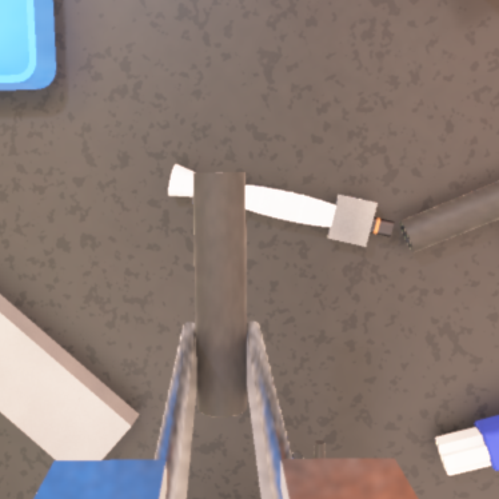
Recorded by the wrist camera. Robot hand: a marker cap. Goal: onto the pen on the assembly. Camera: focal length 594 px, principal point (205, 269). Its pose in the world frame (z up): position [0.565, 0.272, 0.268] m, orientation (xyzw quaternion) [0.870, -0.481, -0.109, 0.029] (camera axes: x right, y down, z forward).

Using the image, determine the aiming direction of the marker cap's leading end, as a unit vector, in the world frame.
[-0.84, -0.54, -0.01]
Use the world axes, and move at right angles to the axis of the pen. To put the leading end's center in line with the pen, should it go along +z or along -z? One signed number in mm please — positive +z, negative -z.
-2.2
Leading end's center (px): (222, 408)
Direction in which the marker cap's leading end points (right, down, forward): [0.02, 0.99, 0.16]
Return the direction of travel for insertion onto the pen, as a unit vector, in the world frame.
[-0.84, -0.54, -0.01]
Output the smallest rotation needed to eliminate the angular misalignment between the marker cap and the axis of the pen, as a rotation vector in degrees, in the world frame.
[0, 0, 0]
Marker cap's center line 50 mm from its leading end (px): (219, 198)
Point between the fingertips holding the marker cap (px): (221, 351)
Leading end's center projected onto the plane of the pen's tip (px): (222, 440)
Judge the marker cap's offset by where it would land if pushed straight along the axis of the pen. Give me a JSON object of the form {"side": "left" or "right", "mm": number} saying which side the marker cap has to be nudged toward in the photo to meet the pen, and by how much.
{"side": "right", "mm": 23.2}
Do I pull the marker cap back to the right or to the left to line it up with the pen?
right
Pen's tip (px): (319, 442)
